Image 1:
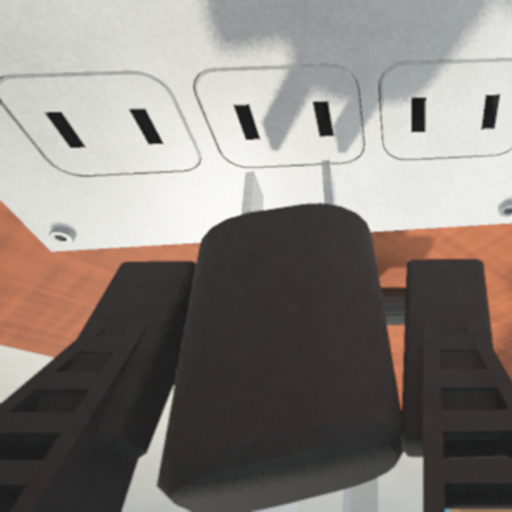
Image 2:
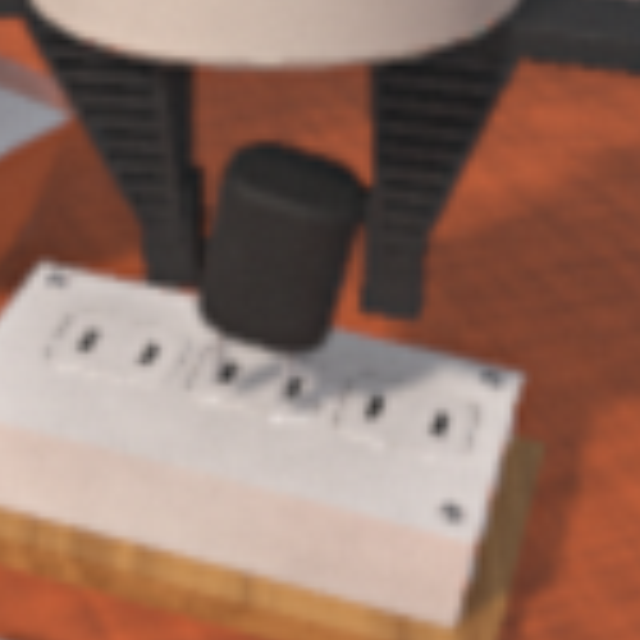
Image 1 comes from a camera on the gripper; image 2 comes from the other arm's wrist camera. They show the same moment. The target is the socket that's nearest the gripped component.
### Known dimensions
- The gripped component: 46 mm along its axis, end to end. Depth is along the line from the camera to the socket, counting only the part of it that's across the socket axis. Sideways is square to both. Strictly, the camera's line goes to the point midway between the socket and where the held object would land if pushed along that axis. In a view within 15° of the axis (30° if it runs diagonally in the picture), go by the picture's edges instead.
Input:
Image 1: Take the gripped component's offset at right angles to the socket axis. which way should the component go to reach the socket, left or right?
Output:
left

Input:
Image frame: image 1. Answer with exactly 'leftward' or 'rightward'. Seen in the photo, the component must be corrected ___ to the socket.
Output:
leftward

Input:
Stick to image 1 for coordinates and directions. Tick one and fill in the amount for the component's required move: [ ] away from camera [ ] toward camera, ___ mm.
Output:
Toward camera, 8.5 mm

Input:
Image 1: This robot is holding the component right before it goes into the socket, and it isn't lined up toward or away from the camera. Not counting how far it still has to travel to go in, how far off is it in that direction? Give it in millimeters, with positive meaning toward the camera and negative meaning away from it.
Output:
-8.5 mm

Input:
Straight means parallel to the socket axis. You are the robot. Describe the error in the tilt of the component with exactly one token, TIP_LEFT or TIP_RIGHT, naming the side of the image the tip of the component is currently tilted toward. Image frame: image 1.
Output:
TIP_LEFT

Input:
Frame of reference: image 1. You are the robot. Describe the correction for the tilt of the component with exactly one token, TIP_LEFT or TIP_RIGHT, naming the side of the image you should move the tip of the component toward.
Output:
TIP_RIGHT
